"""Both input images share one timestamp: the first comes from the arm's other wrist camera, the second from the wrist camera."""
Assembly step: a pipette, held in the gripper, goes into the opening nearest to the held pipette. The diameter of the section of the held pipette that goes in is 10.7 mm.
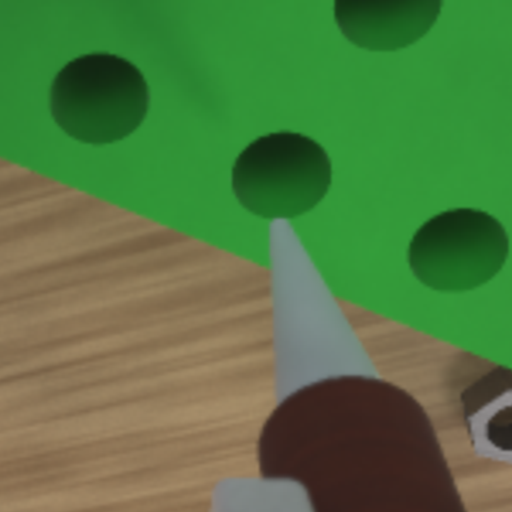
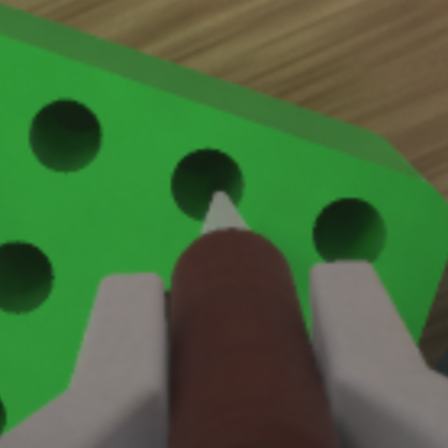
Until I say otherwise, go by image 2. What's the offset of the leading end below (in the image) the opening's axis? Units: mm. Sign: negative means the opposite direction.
-0.2
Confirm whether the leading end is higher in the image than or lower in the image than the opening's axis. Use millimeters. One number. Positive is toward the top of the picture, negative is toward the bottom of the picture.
+0.2
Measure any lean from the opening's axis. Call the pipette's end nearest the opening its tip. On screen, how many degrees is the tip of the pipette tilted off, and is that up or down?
3°, up
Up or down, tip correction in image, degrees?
Down 3°
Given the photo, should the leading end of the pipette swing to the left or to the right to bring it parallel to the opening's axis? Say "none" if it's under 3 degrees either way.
none
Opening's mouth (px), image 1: x=281, y=176
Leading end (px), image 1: x=279, y=226
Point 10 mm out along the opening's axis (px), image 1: x=291, y=219
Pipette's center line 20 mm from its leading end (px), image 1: x=307, y=321
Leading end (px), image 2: x=220, y=199
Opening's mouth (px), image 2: x=207, y=185
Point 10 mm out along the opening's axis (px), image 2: x=209, y=198
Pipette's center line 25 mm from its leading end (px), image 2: x=226, y=249
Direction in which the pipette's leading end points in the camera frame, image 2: [0.02, -0.09, 1.00]
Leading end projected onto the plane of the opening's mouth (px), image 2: x=217, y=183
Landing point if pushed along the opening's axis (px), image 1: x=268, y=177
